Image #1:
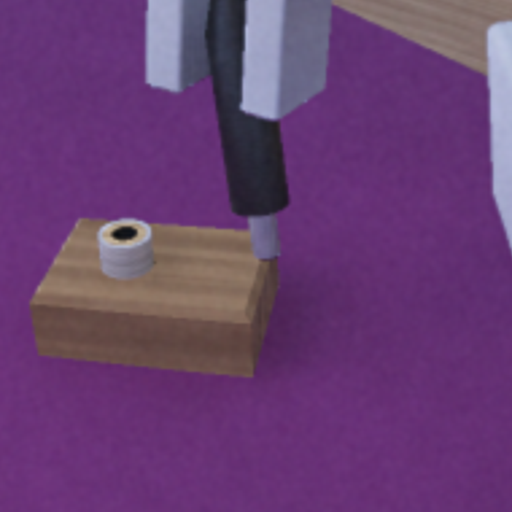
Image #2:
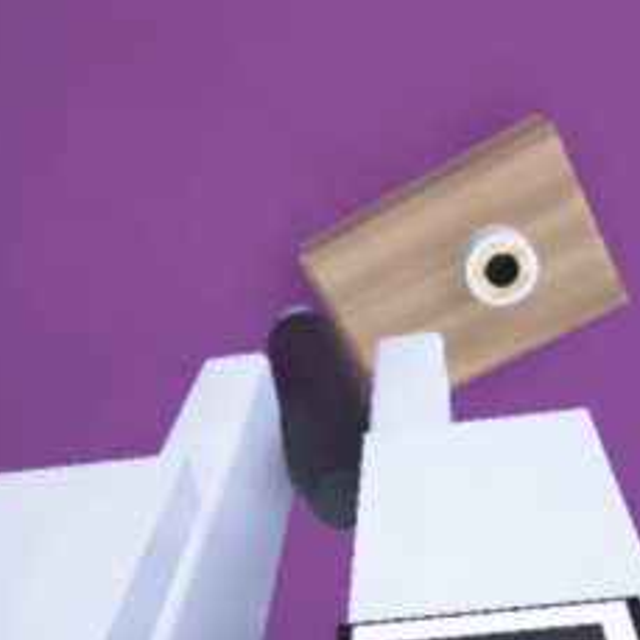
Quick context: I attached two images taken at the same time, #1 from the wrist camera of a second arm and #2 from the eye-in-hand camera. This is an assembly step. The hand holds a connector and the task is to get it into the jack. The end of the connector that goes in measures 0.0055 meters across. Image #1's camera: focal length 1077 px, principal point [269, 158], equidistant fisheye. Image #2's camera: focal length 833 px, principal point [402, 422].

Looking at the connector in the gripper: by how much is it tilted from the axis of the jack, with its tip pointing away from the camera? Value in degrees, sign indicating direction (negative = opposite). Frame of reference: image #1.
-8.6
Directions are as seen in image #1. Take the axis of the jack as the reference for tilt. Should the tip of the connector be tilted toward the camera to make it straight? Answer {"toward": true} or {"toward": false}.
{"toward": false}
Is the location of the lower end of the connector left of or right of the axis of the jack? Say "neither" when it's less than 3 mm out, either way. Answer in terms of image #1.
Right
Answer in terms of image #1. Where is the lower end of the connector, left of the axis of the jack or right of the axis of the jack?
Right
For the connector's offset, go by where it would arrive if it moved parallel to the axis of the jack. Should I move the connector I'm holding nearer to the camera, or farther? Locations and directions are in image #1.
I should move it farther.
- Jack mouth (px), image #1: [124, 233]
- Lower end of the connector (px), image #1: [267, 256]
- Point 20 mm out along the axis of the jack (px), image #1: [116, 148]
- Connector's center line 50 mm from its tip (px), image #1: [232, 6]
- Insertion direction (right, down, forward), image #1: [0.02, 0.88, 0.47]
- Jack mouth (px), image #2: [502, 270]
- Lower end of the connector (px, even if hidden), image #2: [298, 321]
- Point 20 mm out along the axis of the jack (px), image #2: [523, 308]
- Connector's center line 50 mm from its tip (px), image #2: [344, 488]
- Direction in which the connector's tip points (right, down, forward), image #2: [-0.21, -0.46, 0.86]
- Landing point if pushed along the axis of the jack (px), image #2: [299, 314]
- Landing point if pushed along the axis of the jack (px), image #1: [267, 269]
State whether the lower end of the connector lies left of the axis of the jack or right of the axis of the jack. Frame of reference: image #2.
Left
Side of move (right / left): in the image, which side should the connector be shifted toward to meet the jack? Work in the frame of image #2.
Right
